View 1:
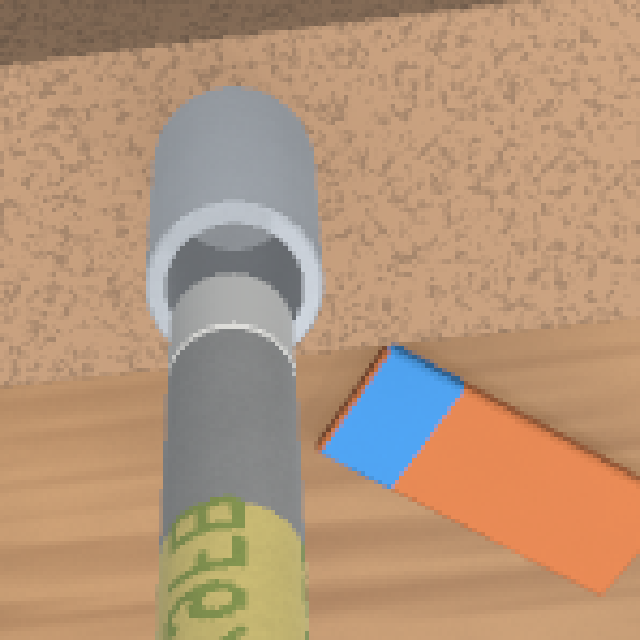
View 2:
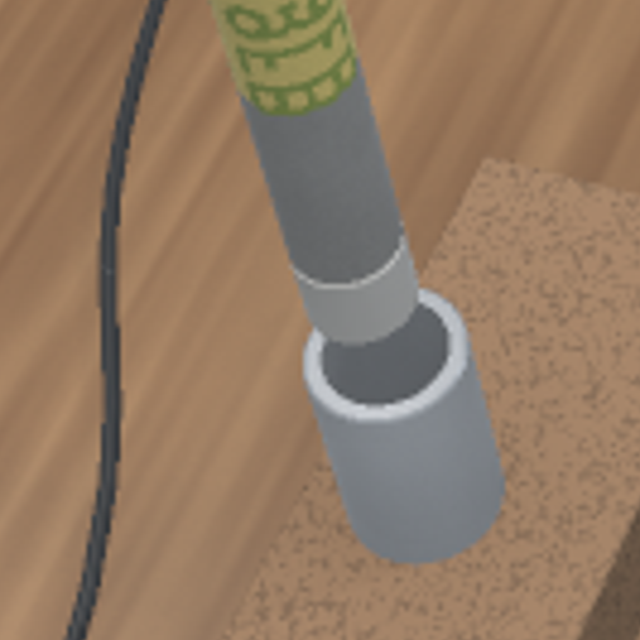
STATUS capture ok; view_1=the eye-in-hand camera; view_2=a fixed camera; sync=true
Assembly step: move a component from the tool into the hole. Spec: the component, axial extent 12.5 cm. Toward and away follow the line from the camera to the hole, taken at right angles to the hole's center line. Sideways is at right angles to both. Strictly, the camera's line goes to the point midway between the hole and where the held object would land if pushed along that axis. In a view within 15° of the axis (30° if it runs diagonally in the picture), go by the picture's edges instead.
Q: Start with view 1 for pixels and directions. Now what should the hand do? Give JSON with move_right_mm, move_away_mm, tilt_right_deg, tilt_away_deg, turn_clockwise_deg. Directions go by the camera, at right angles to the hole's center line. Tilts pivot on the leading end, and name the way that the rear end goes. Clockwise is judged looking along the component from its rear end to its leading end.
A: {"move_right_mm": 0.3, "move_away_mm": 0.8, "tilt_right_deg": 0, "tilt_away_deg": 0, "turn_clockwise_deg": 0}
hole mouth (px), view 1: [234, 289]
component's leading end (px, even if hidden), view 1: [231, 327]
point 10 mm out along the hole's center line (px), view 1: [234, 334]
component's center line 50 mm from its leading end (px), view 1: [232, 610]
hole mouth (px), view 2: [385, 351]
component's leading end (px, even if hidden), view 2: [363, 301]
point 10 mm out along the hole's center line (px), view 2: [371, 301]
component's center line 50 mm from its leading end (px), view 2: [283, 21]
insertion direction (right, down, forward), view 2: [0.03, 0.70, 0.72]
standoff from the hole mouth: 10.0 mm
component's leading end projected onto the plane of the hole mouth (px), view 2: [377, 351]
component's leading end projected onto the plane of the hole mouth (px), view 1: [231, 282]
